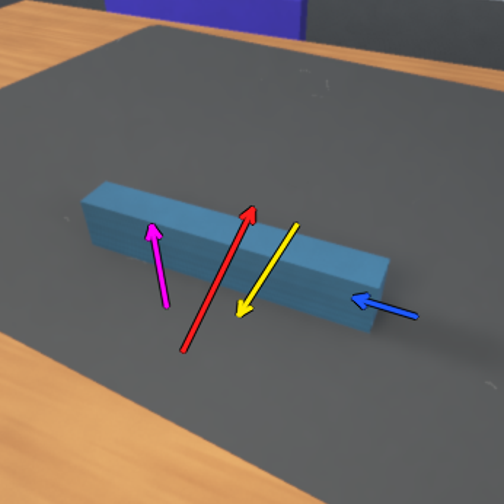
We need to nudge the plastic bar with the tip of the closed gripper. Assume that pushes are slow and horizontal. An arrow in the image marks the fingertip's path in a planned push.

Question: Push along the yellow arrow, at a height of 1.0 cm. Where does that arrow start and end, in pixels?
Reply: From (296, 225) to (239, 314)

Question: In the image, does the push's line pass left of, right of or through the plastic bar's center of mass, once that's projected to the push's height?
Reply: Right of it

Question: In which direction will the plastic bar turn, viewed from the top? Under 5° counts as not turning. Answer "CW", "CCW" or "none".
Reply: CW
